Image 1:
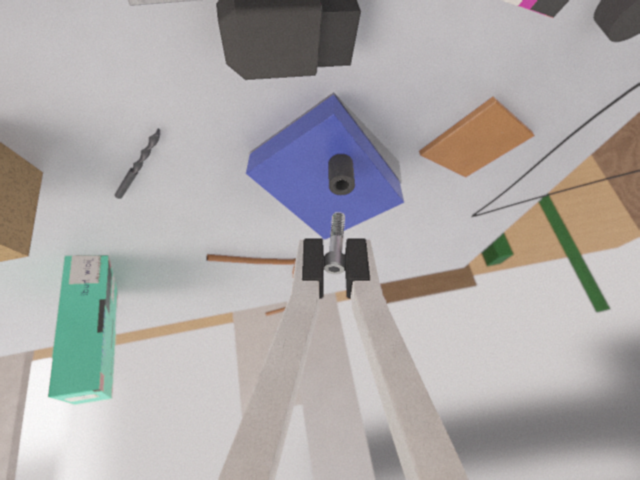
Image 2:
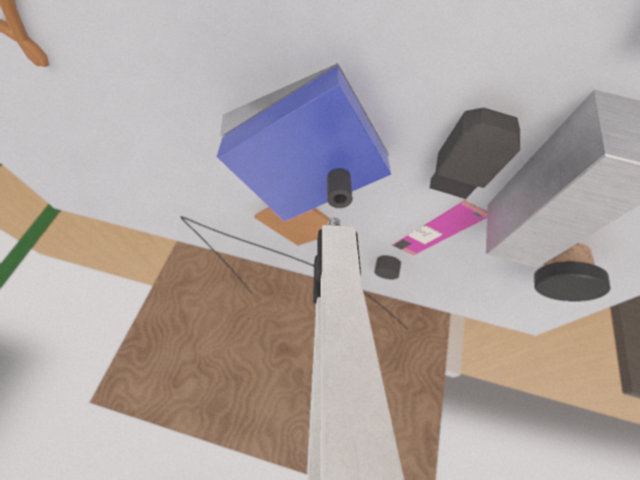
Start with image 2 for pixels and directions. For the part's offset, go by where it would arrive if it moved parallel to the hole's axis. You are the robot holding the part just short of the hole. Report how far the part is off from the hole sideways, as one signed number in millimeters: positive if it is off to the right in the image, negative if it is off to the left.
-2.9 mm

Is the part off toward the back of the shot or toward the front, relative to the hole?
Toward the front
